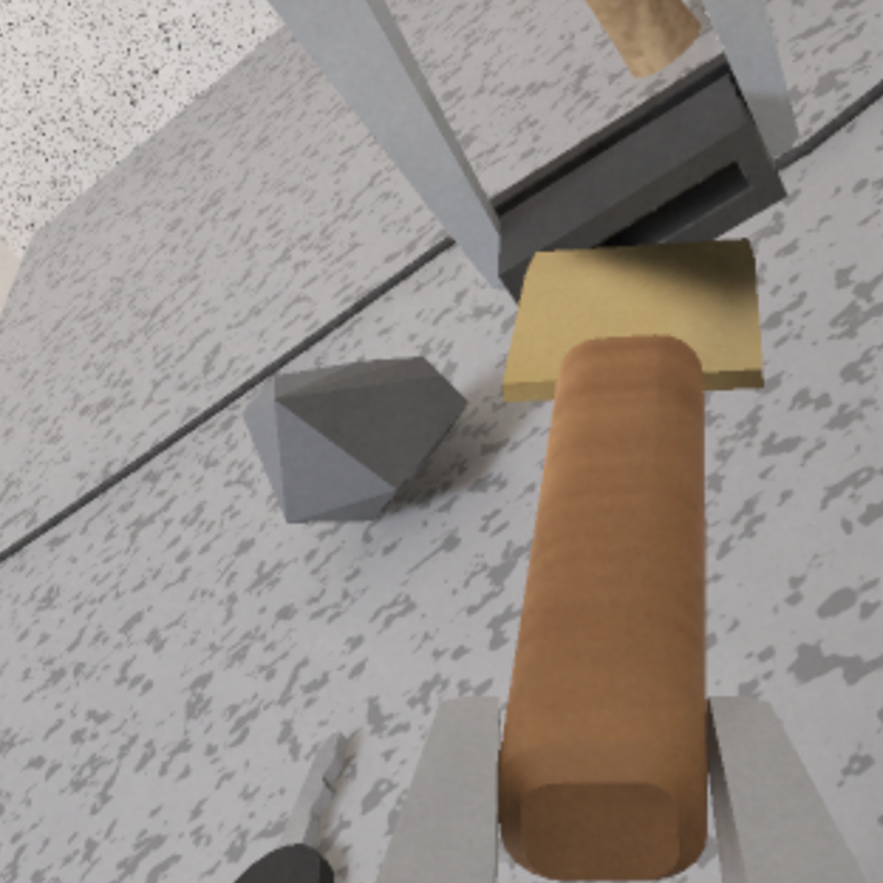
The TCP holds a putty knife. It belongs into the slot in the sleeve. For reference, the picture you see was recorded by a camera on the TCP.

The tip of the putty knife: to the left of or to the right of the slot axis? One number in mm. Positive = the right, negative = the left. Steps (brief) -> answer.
Tip at x=641, y=249, slot at x=640, y=236
Gap along the axis ≈ 3.2 mm
Pushed straight in, it lands at x=640, y=240
Its miss has a component of 1.7 px to the left
Scale that way ≈ 8.1 px/mm
Offset = 1.7 / 8.1 = 0.2 mm
So: -0.2
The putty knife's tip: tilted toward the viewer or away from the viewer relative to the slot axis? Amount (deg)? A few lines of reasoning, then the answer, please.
If it were straight, the putty knife would be seen about 20° from end-on
It's seen about 22° from end-on
Its tail end leans 22 - 20 = 2° away from the viewer, so its tip points toward the viewer
So: toward, 2°
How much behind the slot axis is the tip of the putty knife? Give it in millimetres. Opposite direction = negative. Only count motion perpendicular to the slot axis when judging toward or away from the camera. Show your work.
Tip at x=641, y=249, slot at x=640, y=236
Gap along the axis ≈ 3.2 mm
Pushed straight in, it lands at x=640, y=240
Its miss has a component of 4.1 px away from the viewer
Scale that way ≈ 7.75 px/mm
Offset = 4.1 / 7.75 = 0.5 mm
So: 0.5
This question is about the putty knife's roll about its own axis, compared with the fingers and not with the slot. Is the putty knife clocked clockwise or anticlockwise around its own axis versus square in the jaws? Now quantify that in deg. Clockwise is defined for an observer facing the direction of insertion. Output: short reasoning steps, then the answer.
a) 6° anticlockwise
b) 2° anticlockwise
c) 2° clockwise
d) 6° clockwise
Across its tip, its midline runs from x=536, y=256 to x=748, y=242
Square in the fingers, that would run from x=536, y=246 to x=748, y=252
So it's rolled about 6° anticlockwise
So: a
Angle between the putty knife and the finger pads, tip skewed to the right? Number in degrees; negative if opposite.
5
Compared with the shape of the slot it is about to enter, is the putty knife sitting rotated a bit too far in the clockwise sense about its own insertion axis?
Yes
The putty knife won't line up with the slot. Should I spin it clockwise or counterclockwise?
Spin it 27° counterclockwise.
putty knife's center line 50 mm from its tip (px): x=627, y=442
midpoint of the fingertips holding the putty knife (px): x=602, y=718
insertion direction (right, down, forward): [0.02, -0.53, 0.84]
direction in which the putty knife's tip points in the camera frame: [0.11, -0.57, 0.81]
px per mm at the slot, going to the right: 8.1
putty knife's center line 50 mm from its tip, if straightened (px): x=672, y=421
